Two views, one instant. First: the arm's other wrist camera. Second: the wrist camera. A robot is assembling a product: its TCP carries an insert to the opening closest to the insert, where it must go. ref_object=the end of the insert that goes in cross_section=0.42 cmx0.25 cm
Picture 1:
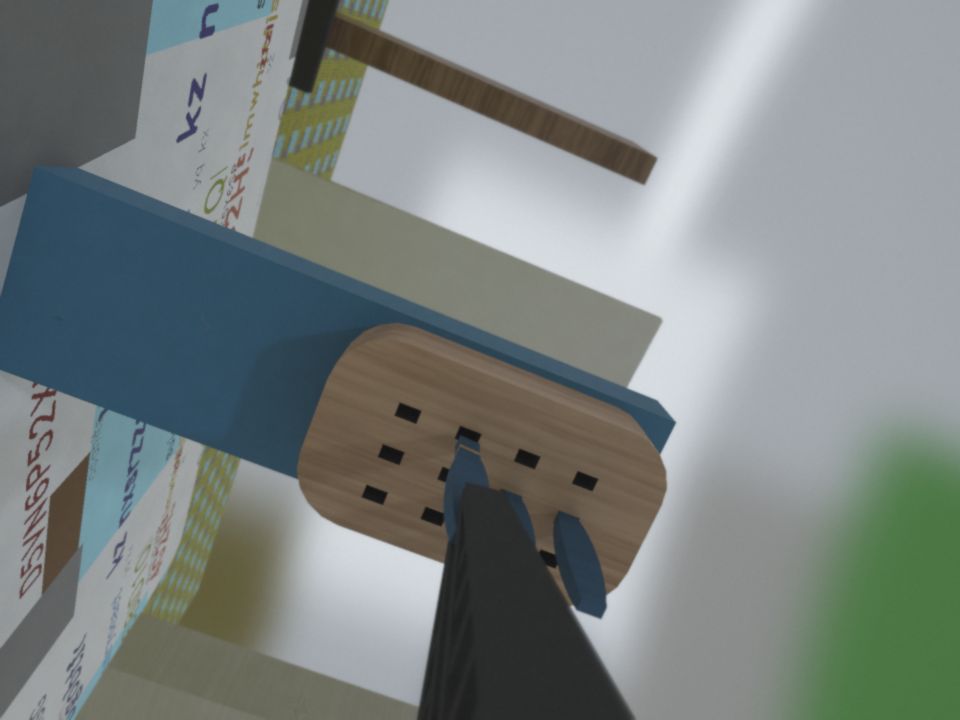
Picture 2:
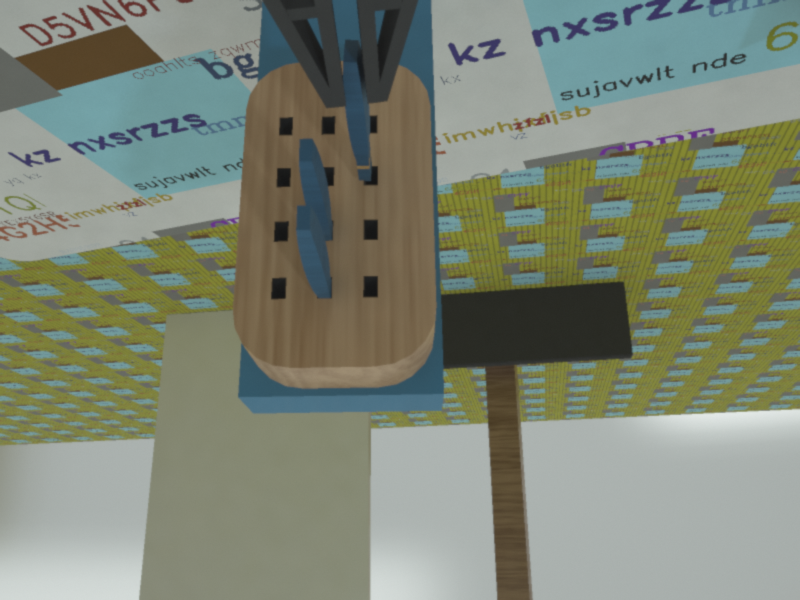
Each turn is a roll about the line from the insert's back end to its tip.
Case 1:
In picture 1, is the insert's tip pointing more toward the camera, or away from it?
Away

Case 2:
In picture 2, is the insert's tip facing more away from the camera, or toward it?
Away

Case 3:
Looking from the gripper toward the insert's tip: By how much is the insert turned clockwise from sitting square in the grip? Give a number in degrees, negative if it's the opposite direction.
10
